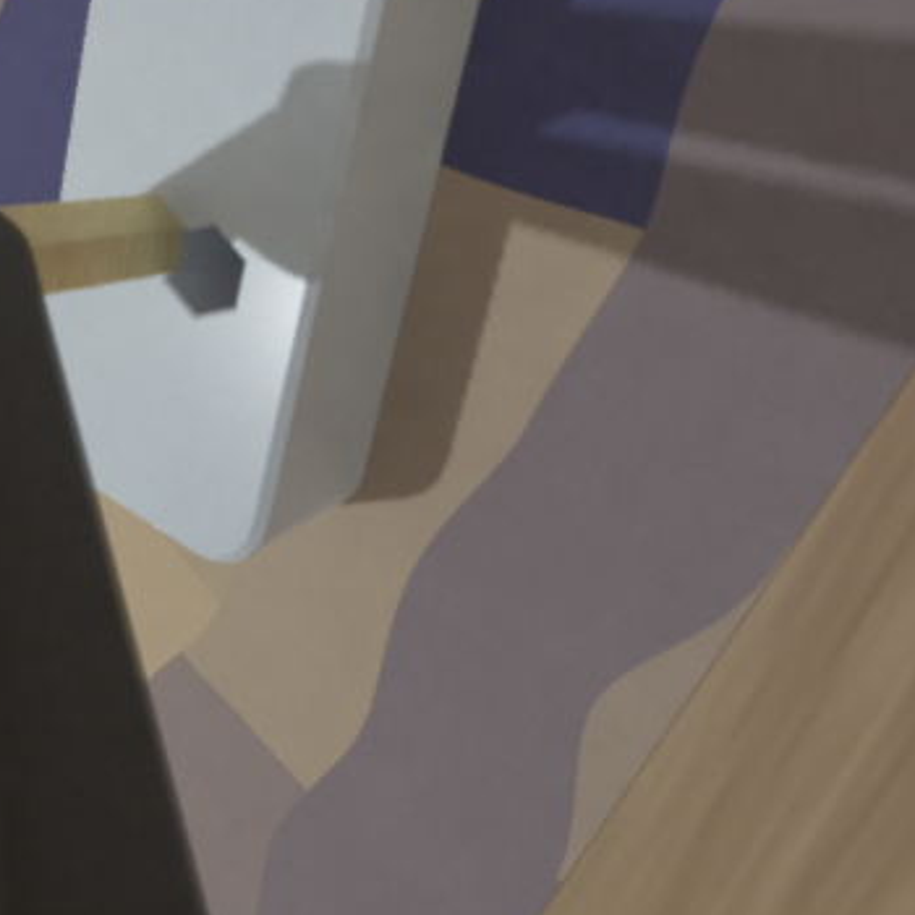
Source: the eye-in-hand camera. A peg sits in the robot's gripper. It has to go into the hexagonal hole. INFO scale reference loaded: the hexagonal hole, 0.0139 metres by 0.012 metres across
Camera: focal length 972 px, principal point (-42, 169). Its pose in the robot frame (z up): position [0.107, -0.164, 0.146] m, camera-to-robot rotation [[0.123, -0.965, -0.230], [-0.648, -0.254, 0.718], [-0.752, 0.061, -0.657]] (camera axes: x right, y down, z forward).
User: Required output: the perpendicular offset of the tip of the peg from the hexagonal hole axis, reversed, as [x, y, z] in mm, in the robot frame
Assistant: [-2.1, -9.7, 0.0]
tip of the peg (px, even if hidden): (150, 236)
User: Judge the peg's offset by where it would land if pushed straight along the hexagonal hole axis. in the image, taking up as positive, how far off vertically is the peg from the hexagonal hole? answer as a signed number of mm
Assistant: +6.3 mm
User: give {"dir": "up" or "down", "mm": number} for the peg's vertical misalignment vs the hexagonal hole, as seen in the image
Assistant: {"dir": "up", "mm": 6.3}
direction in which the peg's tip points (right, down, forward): [0.75, -0.04, 0.66]
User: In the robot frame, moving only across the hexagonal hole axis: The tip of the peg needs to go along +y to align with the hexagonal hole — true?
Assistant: no
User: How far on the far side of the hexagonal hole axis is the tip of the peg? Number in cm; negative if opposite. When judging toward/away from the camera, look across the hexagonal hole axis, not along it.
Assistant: 0.76
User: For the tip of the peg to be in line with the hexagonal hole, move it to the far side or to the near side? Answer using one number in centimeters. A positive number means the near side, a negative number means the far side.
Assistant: 0.76
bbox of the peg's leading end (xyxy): [120, 197, 183, 275]
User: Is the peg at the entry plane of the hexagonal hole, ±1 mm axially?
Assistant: yes
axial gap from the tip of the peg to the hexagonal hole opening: 0.03 cm
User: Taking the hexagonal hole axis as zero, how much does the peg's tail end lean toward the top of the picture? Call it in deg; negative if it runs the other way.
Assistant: 1
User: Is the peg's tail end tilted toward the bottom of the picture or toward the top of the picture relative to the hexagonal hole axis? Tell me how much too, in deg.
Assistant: 1° up
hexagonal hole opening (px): (202, 270)
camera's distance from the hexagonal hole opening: 14.4 cm
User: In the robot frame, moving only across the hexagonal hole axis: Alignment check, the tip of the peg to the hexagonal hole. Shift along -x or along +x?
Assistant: -x
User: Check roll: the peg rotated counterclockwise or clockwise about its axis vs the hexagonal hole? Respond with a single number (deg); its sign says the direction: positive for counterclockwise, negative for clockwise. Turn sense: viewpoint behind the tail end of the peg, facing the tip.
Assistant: 0
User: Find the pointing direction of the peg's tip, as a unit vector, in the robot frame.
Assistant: [-0.02, 0.00, -1.00]
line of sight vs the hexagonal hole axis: 36°
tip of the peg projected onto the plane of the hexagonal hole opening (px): (151, 236)
